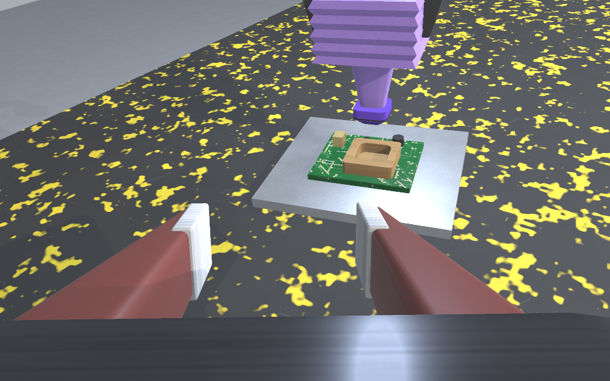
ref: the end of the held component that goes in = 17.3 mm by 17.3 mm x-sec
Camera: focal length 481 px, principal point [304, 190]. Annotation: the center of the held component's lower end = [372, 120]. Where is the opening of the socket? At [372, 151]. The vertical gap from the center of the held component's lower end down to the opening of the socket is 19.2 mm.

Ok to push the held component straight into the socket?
Yes. It's lined up and straight, so guide it straight in.
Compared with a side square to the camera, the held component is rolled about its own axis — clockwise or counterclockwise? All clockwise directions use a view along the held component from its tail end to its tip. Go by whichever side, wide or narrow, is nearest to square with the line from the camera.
Clockwise
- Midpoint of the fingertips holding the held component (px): [373, 31]
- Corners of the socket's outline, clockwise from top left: [360, 142], [391, 145], [385, 162], [352, 158]
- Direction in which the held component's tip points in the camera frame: [0.08, 0.81, 0.58]
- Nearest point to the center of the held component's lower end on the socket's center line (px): [372, 120]
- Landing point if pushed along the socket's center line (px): [372, 151]
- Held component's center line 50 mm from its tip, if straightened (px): [373, 22]
